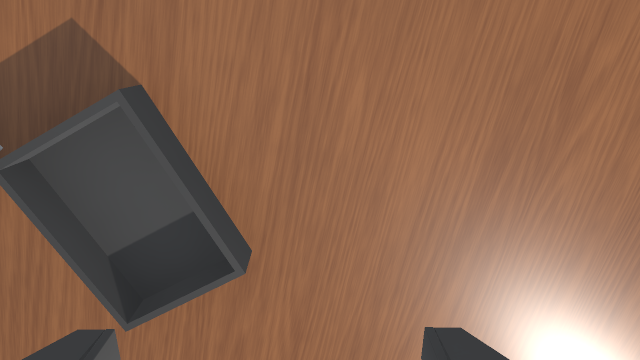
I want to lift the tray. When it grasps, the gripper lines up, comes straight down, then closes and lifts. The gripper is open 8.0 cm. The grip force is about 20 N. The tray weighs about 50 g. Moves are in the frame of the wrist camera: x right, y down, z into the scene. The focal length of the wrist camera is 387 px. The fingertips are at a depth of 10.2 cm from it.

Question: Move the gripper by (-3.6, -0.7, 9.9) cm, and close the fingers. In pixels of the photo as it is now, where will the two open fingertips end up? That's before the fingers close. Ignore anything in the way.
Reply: (149, 249) and (304, 248)

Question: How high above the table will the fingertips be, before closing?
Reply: 2.4 cm

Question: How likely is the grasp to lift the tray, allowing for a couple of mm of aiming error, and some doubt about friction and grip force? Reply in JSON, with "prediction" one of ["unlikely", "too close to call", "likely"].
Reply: {"prediction": "too close to call"}

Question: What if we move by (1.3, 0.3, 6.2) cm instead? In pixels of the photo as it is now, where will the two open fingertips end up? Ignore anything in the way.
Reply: (227, 287) and (415, 287)
